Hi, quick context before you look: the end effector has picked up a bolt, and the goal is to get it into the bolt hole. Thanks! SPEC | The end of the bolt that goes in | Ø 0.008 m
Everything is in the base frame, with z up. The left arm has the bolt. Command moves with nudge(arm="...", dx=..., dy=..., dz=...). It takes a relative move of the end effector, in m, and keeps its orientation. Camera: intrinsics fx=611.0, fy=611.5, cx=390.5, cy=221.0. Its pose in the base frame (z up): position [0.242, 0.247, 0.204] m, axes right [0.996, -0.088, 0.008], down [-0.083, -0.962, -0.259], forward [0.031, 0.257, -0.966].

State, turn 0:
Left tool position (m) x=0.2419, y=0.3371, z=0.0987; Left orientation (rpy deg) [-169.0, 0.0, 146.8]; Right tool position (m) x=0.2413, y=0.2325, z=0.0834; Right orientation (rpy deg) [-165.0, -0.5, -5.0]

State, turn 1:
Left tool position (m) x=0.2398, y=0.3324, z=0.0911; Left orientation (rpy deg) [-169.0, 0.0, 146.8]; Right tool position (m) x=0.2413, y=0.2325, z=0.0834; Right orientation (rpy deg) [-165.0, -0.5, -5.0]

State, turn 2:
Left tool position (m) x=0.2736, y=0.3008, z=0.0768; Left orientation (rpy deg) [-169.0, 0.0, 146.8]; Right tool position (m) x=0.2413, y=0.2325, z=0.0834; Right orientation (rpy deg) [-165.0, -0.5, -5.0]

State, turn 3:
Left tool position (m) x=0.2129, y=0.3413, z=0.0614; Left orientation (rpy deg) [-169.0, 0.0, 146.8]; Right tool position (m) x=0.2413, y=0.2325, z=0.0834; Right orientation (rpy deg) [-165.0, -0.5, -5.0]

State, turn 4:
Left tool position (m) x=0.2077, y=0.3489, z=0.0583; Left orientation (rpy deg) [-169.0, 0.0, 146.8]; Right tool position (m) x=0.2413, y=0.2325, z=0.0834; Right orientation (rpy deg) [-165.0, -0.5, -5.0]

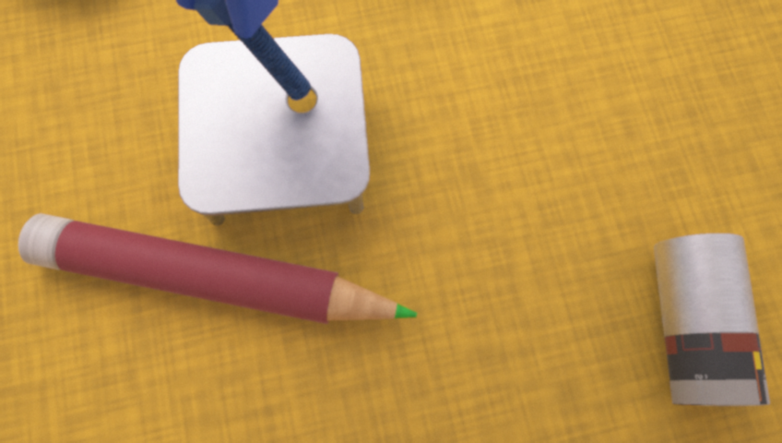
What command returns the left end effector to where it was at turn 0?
nudge(arm="left", dx=0.0342, dy=-0.0118, dz=0.0404)
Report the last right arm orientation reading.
[-165.0, -0.5, -5.0]
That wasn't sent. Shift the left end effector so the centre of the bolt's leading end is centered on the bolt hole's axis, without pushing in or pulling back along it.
nudge(arm="left", dx=-0.0004, dy=-0.0001, dz=0.0000)
